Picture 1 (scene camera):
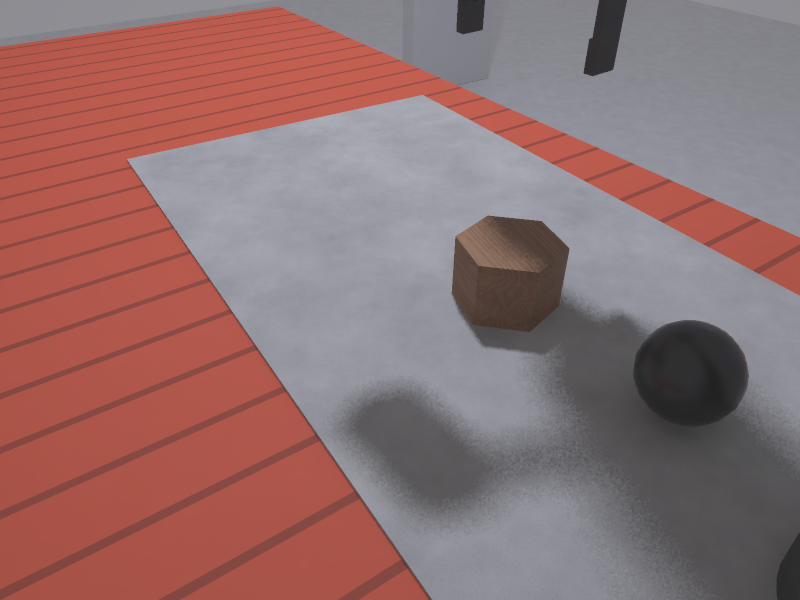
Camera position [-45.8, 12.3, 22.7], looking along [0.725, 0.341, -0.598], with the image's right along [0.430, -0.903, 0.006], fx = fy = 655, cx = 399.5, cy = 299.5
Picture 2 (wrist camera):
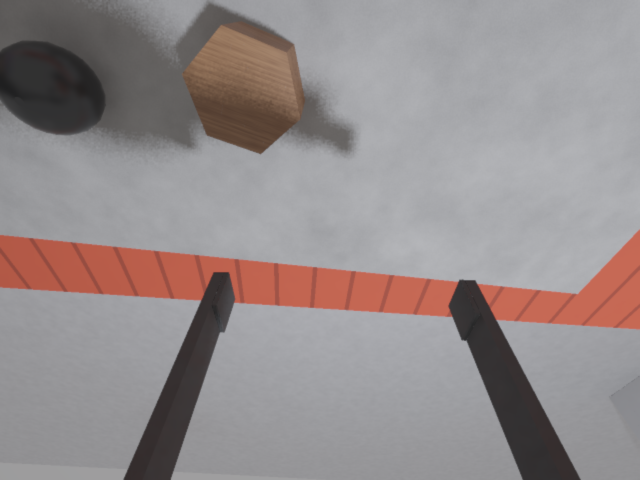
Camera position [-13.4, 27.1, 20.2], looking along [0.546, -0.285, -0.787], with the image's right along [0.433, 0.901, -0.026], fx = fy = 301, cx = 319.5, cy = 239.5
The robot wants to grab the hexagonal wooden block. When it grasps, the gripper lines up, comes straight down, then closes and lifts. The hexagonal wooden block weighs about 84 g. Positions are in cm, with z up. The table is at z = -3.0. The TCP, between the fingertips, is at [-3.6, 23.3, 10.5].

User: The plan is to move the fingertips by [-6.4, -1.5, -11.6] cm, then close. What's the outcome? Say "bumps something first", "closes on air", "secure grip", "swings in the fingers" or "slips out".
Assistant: secure grip

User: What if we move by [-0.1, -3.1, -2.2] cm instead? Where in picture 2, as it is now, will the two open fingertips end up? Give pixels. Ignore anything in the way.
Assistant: [195, 270] and [382, 276]

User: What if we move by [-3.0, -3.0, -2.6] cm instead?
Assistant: [164, 227] and [365, 233]
